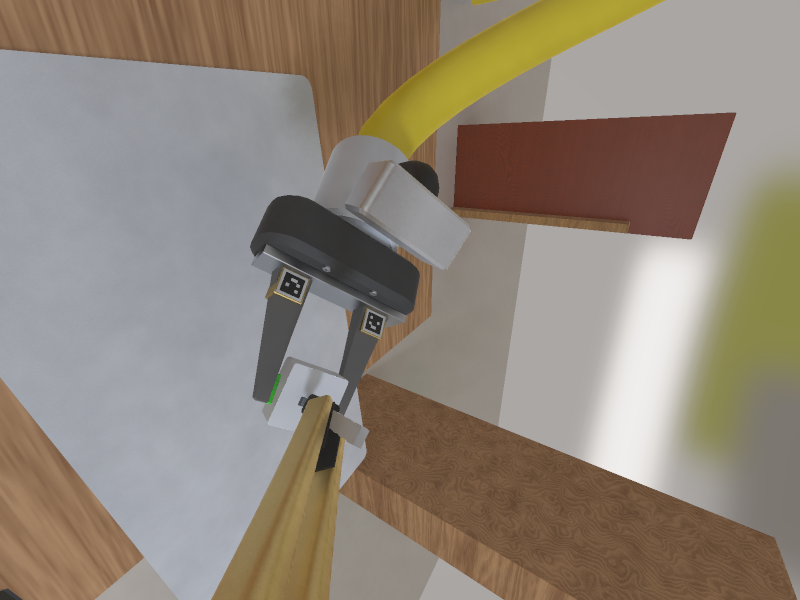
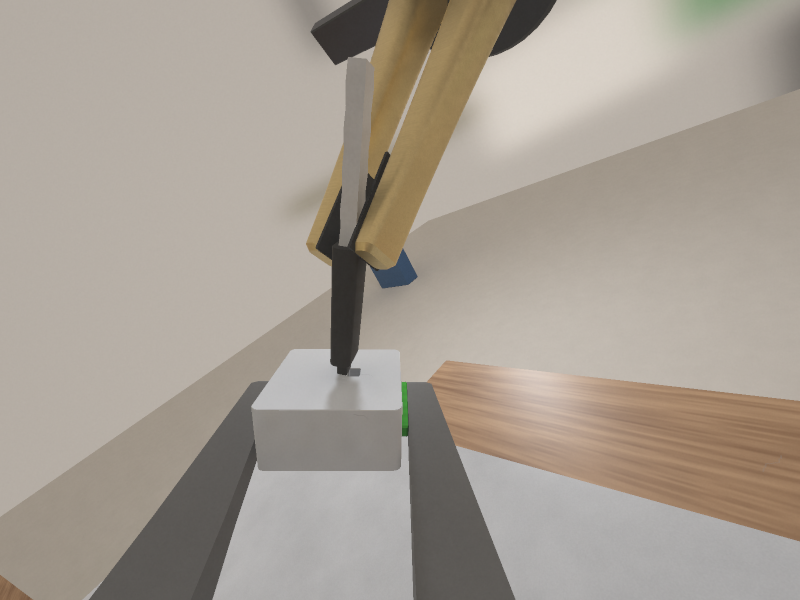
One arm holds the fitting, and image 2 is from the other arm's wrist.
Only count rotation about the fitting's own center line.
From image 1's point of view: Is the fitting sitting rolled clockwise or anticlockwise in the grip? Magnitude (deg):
29.1 deg anticlockwise

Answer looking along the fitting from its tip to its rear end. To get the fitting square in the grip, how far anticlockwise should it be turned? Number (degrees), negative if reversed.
29.1
